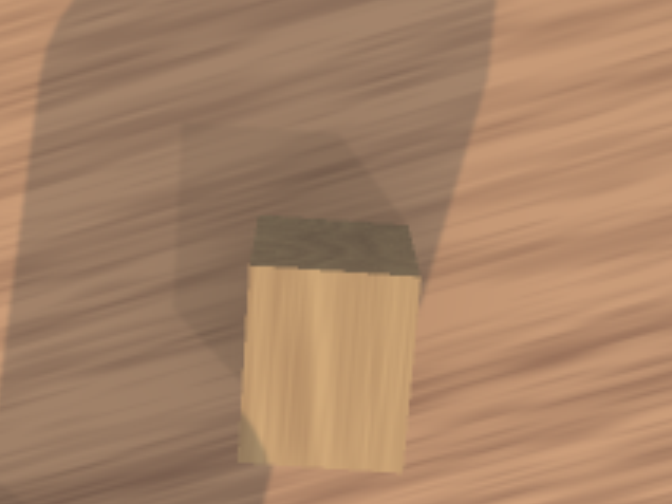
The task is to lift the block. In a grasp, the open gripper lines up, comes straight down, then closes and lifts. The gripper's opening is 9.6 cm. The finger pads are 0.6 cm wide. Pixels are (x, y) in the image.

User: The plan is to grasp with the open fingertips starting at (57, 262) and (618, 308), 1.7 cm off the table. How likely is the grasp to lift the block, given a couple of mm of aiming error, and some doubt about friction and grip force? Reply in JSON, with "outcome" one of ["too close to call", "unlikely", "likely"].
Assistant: {"outcome": "likely"}
